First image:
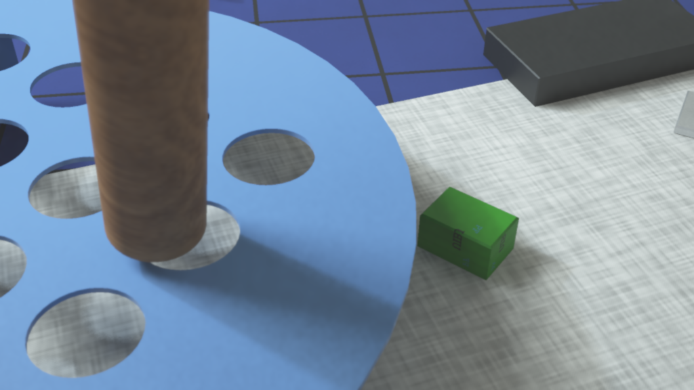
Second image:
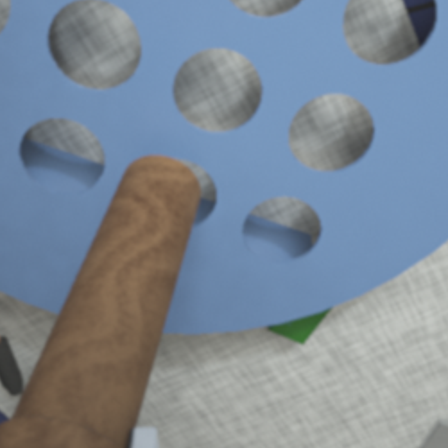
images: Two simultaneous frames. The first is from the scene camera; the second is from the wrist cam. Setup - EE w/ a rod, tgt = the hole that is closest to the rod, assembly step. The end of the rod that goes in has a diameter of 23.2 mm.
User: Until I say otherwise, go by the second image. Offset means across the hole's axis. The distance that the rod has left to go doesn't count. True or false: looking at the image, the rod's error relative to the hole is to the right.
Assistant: False
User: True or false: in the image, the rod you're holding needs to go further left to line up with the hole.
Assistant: False
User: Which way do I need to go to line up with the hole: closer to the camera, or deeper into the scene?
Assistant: Deeper into the scene.
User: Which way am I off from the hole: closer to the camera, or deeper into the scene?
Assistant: Closer to the camera.
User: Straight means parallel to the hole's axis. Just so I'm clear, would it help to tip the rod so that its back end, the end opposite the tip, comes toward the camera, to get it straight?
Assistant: Yes
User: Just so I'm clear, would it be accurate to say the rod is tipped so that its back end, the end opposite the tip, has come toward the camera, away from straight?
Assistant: No
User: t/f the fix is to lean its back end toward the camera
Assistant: true
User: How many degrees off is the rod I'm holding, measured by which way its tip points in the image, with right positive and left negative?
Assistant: 6.9°
